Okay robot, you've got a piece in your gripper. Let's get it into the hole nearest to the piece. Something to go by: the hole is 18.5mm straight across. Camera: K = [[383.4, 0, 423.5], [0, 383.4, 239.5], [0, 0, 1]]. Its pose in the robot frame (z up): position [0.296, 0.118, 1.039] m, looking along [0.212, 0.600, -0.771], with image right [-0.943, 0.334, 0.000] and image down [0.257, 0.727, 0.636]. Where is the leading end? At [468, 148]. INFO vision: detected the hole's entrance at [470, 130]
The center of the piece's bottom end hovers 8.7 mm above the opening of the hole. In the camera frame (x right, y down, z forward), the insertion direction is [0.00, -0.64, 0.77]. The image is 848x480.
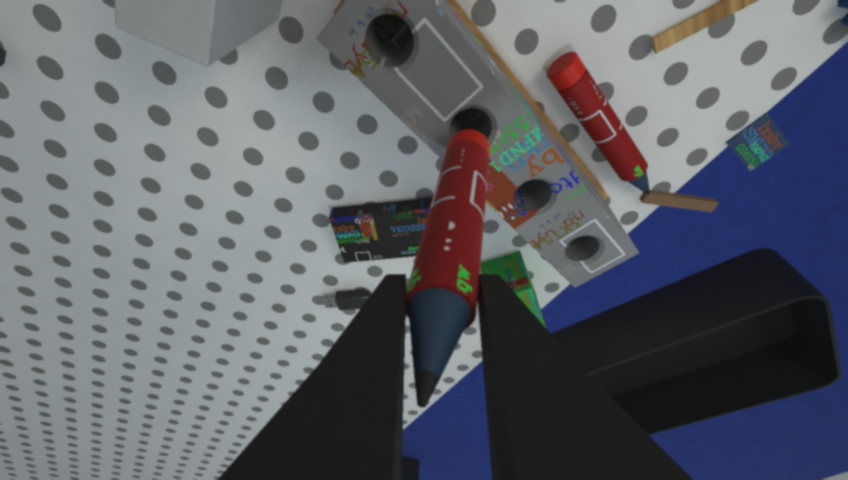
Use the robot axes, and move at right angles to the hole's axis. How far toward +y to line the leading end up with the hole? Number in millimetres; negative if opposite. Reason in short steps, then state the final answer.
Move to the right ≈ 2.4 mm, along [-1.00, 0.07, 0.00]
Move away from the viewer ≈ -3.5 mm, along [0.07, 1.00, 0.00]
y: 2.4 × 0.07 + -3.5 × 1.0 = -3.3 mm
Answer: -3.3

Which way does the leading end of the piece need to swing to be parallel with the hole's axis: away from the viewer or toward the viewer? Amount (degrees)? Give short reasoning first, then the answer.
Leading end at [468, 148]
50 mm back along its center line: [456, 218]
If it were straight, that would be at [483, 220]
The difference has a component of 6.8 px toward the viewer
At about 2.53 px/mm, that's 6.8 / 2.53 = 2.7 mm
Its back end leans asin(2.7 / 50) = 3° that way, so its leading end points away from the viewer
Answer: 3° toward

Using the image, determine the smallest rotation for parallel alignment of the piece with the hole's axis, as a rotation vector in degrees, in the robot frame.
[-4, -9, 0]

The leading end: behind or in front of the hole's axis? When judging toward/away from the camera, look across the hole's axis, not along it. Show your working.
Leading end at [468, 148], hole at [470, 130]
Gap along the axis ≈ 8.7 mm
Pushed straight in, it lands at [466, 139]
Its miss has a component of 7.6 px away from the viewer
Scale that way ≈ 2.17 px/mm
Offset = 7.6 / 2.17 = 3.5 mm
Answer: Behind

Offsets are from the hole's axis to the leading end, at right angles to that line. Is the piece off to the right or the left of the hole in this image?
The left

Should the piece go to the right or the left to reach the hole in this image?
The right

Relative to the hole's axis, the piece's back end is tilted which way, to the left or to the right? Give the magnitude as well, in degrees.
9° left

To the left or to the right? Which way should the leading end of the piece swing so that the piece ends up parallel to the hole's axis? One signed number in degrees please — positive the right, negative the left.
-9

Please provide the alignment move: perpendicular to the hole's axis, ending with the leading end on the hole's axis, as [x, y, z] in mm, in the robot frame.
[-2.7, -3.3, 0.0]

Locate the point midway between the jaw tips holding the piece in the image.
[441, 280]
